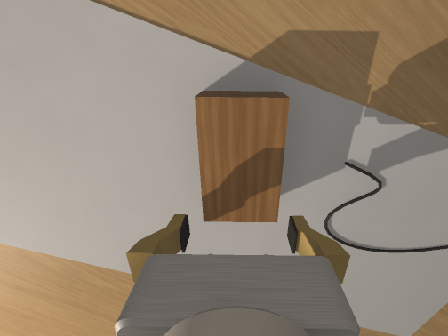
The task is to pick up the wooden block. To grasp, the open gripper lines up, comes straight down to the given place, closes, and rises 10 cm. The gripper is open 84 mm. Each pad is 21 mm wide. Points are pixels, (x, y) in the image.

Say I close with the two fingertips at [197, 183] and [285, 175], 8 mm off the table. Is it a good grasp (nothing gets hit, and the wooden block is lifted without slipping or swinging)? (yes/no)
yes
